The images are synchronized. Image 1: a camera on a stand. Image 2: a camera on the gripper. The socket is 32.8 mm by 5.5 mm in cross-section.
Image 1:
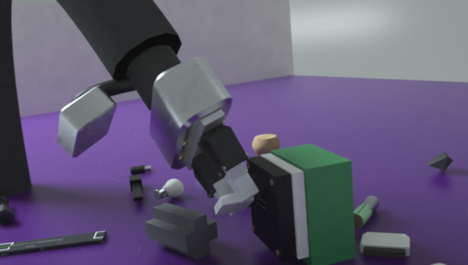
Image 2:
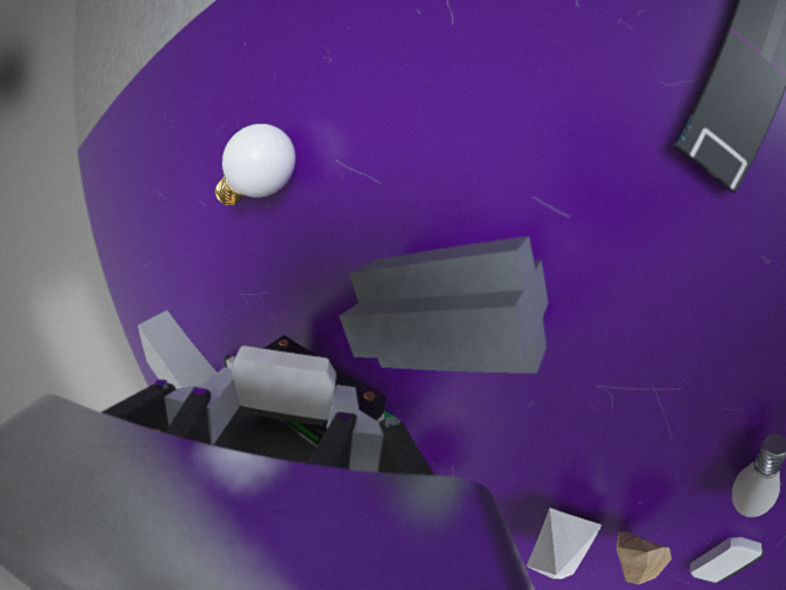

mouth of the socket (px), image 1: [257, 199]
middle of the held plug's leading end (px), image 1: [255, 199]
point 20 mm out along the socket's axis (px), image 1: [235, 203]
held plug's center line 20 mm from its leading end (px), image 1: [232, 203]
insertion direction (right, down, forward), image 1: [0.95, -0.15, 0.28]
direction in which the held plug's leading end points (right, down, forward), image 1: [0.96, -0.14, 0.26]
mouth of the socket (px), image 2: [294, 421]
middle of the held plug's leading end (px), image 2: [287, 415]
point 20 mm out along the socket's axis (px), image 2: [290, 388]
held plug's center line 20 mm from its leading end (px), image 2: [283, 382]
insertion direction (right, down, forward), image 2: [-0.15, 0.83, 0.54]
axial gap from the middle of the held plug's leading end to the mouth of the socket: 2.7 mm
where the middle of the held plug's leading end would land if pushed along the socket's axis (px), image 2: [287, 419]
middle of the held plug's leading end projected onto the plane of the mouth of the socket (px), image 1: [258, 198]
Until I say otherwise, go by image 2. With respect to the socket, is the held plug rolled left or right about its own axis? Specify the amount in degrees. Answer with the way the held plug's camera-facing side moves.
32° right
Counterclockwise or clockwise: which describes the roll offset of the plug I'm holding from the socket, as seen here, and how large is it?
Counterclockwise, 32°.
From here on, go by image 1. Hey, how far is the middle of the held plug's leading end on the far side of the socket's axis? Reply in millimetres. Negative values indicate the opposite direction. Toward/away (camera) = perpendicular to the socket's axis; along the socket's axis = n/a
-2.9
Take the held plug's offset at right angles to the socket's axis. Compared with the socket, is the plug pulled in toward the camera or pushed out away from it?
Pulled in
